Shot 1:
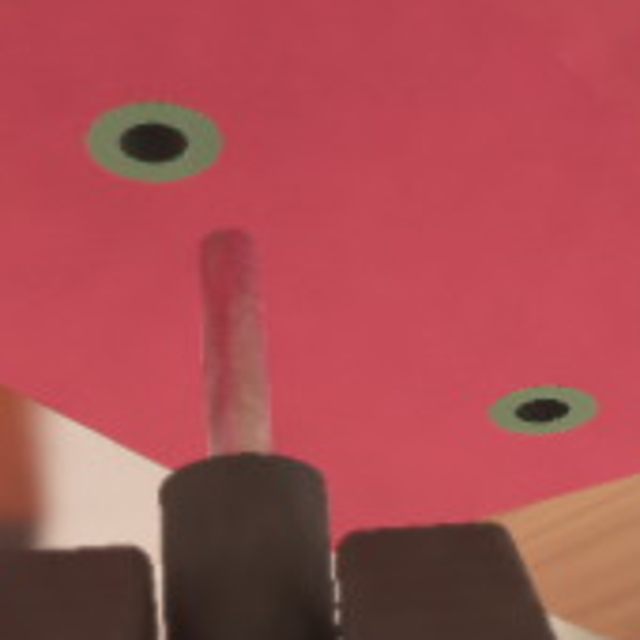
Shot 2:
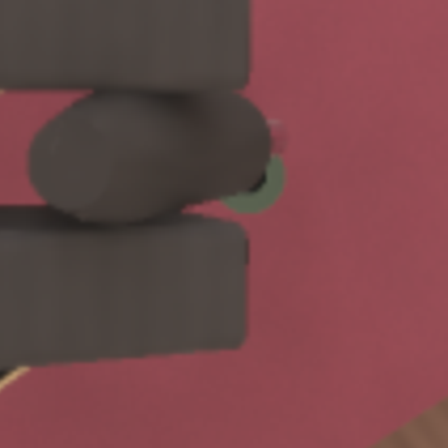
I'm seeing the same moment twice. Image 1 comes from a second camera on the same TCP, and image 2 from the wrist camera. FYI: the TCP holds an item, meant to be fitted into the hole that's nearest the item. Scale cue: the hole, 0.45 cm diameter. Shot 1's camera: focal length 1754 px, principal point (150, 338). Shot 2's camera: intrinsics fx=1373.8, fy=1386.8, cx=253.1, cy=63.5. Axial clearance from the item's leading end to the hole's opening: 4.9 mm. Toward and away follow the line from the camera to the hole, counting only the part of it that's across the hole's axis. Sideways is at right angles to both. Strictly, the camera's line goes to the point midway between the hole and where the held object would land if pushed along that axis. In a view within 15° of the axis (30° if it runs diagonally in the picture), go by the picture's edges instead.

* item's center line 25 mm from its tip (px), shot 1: (248, 599)
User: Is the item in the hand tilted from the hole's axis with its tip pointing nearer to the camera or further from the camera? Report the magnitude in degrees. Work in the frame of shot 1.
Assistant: further, 1°
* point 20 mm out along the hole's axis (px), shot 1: (145, 420)
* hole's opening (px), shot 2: (247, 174)
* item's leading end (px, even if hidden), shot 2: (272, 137)
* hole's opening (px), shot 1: (153, 143)
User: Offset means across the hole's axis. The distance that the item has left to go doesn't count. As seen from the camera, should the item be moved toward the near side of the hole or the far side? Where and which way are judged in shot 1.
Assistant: near
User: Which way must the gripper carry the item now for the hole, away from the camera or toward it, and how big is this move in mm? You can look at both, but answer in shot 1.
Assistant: Toward the camera, 3.8 mm.
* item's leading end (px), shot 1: (227, 239)
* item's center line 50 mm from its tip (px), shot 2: (86, 160)
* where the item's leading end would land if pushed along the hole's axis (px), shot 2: (283, 133)
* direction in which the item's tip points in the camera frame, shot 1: [-0.03, -0.86, 0.51]
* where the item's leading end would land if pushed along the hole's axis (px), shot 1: (227, 177)
